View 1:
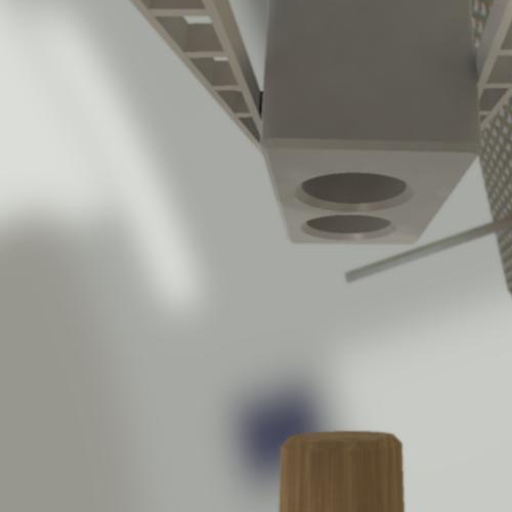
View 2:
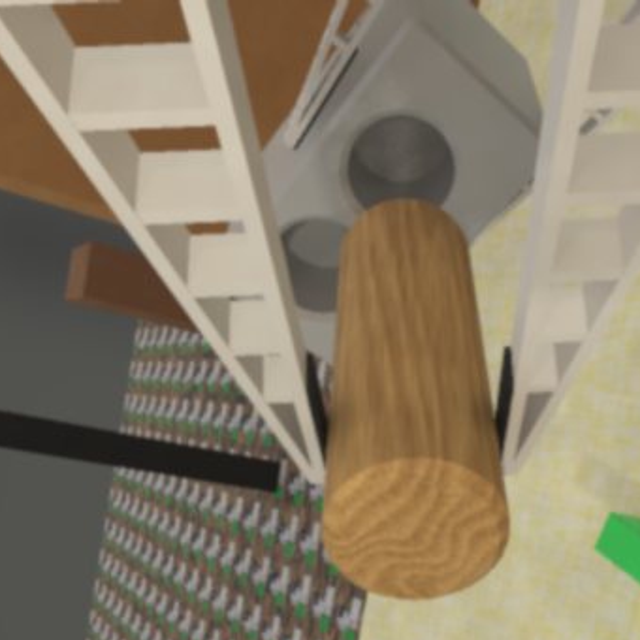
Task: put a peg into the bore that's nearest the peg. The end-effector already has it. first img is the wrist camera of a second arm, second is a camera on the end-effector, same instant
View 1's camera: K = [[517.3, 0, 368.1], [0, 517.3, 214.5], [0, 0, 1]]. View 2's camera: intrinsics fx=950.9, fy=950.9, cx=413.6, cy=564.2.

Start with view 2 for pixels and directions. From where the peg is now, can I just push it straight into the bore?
No. Shift the peg 0.8 mm to the left and 5.9 mm further from the camera. Then slide it straight in.
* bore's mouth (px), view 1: x=354, y=194
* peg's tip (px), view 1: x=342, y=435
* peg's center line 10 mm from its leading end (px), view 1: x=342, y=484
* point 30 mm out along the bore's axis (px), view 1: x=354, y=306
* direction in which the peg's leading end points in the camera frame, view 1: [-0.02, -0.95, 0.30]
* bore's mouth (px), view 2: x=401, y=174
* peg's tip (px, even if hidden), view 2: x=404, y=259
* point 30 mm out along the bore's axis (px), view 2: x=401, y=224
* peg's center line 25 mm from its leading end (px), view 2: x=407, y=318
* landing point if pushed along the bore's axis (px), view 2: x=404, y=151
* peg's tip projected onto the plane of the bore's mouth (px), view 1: x=343, y=188
